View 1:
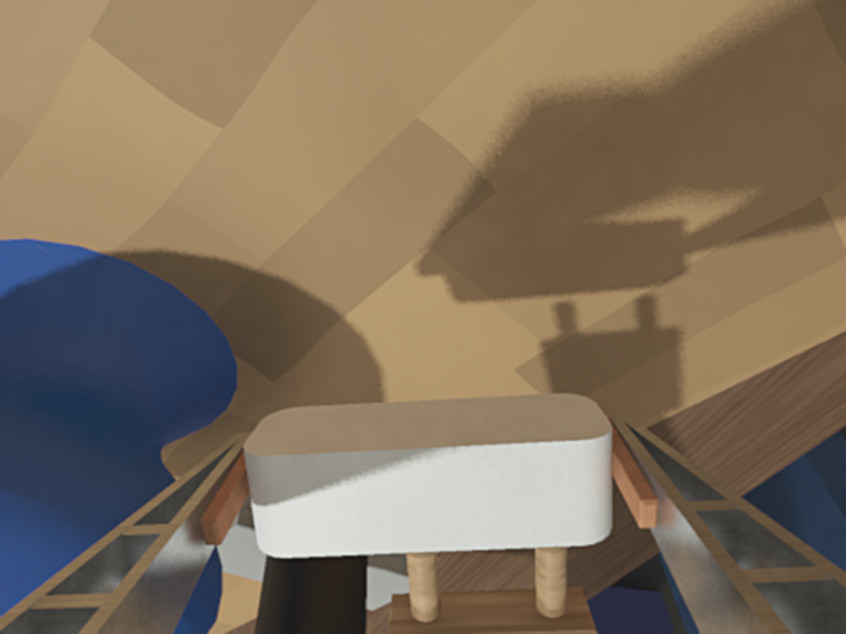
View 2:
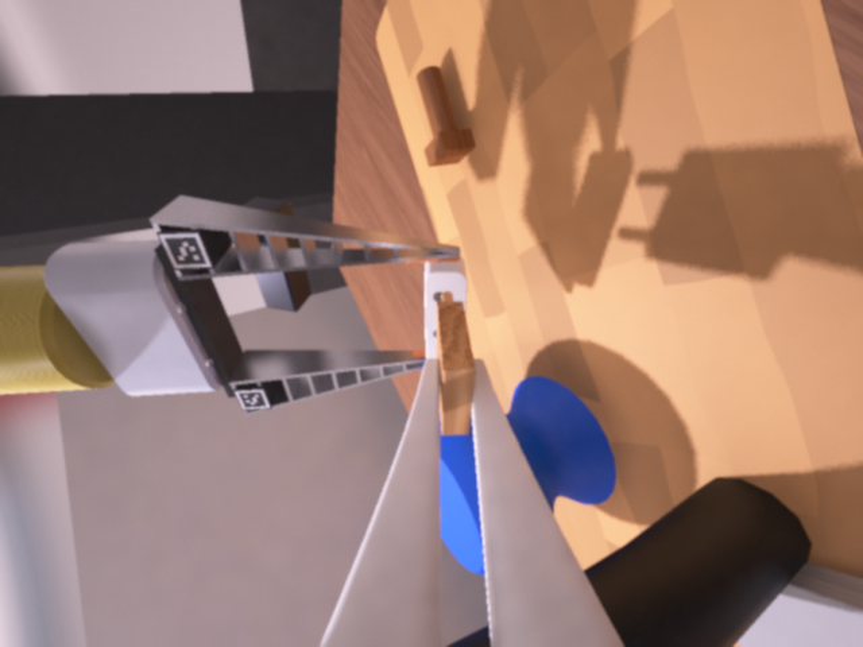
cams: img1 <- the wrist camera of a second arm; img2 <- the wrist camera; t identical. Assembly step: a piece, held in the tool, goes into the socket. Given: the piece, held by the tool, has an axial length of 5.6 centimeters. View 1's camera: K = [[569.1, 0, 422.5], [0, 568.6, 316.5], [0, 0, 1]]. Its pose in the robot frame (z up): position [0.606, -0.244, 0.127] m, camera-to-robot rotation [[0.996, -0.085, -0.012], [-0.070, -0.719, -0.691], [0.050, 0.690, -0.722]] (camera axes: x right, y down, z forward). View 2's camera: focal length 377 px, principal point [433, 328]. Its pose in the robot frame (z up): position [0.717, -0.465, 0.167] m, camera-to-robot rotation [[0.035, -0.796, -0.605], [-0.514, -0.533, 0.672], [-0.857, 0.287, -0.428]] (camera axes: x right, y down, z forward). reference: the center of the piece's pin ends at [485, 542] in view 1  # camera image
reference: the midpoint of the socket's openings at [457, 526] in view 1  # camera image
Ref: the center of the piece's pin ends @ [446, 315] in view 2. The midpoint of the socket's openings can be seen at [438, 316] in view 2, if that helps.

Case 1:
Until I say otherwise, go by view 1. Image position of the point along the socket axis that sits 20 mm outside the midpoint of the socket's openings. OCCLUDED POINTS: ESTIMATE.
[463, 628]
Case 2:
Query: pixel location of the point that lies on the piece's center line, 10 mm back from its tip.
[487, 589]
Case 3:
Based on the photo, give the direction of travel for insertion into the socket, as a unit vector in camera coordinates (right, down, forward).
[-0.07, -0.97, -0.21]
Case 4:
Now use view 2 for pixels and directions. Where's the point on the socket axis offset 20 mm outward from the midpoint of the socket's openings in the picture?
[439, 342]
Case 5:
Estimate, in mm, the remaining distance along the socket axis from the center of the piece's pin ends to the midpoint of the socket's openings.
5.6 mm
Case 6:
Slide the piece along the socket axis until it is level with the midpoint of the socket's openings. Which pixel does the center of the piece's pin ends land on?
[446, 308]
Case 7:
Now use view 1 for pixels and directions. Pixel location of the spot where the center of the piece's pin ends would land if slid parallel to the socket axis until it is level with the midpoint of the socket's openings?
[484, 514]
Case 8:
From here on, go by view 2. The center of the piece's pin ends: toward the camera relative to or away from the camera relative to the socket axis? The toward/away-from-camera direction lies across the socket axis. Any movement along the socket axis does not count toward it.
toward
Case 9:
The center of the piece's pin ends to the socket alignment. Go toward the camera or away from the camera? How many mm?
4.7 mm away
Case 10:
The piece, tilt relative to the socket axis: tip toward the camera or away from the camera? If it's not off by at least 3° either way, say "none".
none
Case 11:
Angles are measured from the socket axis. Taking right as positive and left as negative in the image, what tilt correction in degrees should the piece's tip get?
3°
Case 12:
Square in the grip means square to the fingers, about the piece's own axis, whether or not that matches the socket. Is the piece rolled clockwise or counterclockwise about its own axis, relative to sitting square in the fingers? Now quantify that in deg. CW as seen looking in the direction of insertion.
0°
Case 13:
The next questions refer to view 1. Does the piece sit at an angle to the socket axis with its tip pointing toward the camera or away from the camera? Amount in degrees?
3° toward
